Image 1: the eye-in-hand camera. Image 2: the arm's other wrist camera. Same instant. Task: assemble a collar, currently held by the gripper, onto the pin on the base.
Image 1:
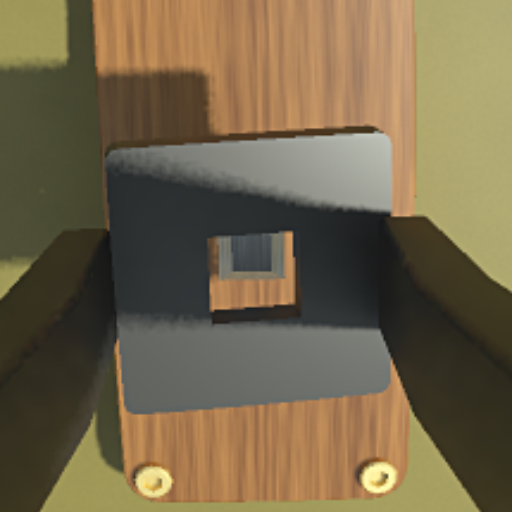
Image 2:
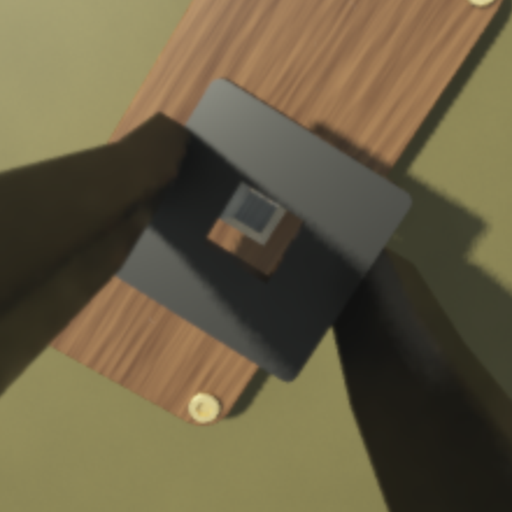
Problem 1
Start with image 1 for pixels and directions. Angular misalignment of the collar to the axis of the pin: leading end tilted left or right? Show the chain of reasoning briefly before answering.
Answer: Leading end at (249, 265)
10 mm back along its center line: (261, 292)
If it were straight, that would be at (248, 292)
The difference has a component of 12.2 px right
At about 8.56 px/mm, that's 12.2 / 8.56 = 1.4 mm
Its back end leans asin(1.4 / 10) = 8° that way, so its leading end points left
So: Left
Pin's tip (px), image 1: (251, 252)
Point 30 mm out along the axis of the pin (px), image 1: (248, 338)
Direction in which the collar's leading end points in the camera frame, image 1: [-0.09, -0.25, 0.96]
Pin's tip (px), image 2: (255, 212)
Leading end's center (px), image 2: (256, 226)
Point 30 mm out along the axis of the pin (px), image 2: (266, 273)
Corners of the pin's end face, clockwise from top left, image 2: (250, 190), (277, 207), (260, 234), (233, 217)
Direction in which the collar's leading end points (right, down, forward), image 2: [0.10, -0.12, 0.99]
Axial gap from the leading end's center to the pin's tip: 6.9 mm
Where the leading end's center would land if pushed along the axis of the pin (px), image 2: (254, 215)
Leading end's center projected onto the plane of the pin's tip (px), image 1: (250, 249)
